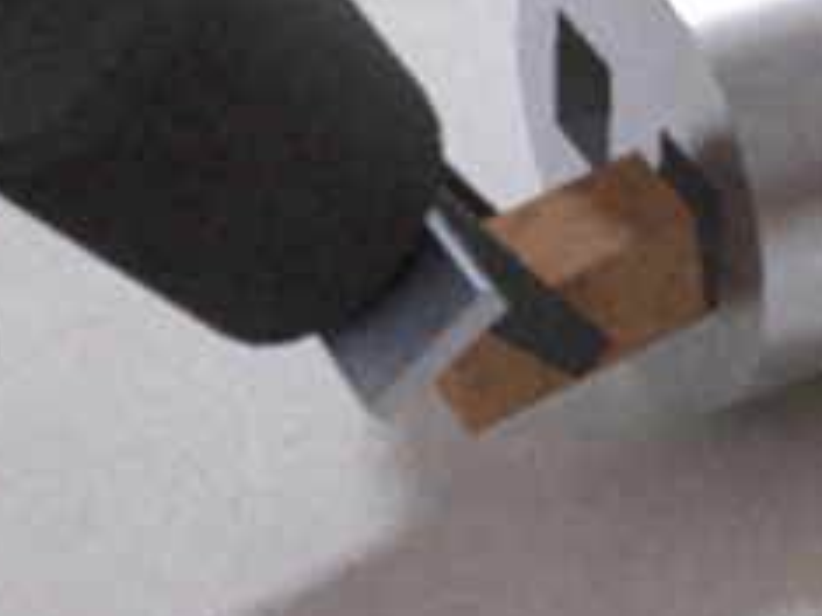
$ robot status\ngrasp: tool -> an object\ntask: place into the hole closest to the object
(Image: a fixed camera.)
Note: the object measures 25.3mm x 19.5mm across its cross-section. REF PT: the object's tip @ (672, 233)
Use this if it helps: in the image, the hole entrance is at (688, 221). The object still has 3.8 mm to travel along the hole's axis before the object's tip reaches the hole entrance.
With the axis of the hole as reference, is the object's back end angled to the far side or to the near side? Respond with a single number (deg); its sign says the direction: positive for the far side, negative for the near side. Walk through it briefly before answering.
Tip at (672, 233)
20 mm back along its center line: (567, 284)
If it were straight, that would be at (565, 270)
The difference has a component of 4.4 px to the far side
At about 2.18 px/mm, that's 4.4 / 2.18 = 2.0 mm
Its back end leans asin(2.0 / 20) = 6° that way, so its tip points to the near side
So: +6
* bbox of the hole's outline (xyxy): [654, 123, 723, 319]
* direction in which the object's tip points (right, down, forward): [0.84, -0.38, 0.37]
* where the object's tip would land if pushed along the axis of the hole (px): (691, 226)
